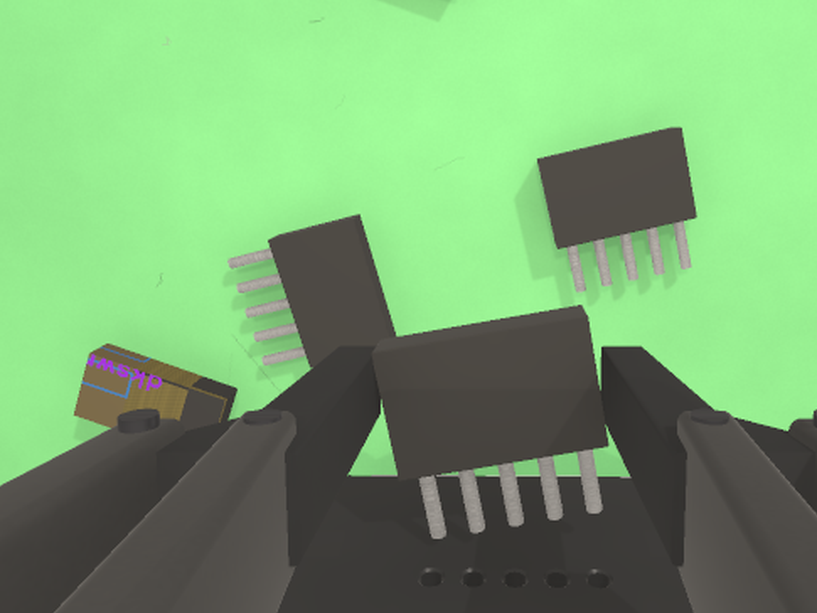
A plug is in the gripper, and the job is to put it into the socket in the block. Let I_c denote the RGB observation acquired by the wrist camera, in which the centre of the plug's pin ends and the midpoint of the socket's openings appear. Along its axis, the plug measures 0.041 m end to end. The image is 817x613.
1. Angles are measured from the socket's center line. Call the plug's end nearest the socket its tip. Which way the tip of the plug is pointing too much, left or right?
It points too much to the right.
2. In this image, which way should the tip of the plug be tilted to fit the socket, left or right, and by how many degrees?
Left, 10.2 degrees
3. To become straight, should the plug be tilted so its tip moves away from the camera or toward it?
It should be tilted so its tip moves away from the camera.
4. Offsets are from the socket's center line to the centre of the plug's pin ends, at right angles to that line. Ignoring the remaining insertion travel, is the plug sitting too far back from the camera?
Yes.
